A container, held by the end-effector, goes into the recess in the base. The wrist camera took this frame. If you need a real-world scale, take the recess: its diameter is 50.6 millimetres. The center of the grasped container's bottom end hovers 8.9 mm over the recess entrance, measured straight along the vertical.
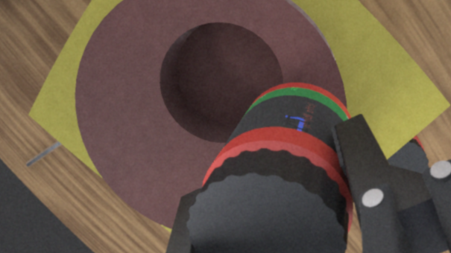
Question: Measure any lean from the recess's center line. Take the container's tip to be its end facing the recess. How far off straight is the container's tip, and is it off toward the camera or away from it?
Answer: 5°, toward the camera

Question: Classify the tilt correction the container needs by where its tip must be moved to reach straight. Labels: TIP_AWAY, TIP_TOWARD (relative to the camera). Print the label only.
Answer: TIP_AWAY
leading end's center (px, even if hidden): [299, 134]

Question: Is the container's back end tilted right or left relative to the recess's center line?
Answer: left

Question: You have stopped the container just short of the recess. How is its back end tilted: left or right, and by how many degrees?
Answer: Left, 5°
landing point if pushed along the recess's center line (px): [299, 126]

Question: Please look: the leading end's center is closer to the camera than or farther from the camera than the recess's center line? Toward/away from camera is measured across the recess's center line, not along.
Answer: farther
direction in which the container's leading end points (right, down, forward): [0.23, -0.54, 0.81]
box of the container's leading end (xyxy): [250, 86, 349, 177]
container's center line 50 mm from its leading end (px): [274, 211]
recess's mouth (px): [219, 85]
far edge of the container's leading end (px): [282, 173]
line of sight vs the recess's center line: 19°
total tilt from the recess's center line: 7°
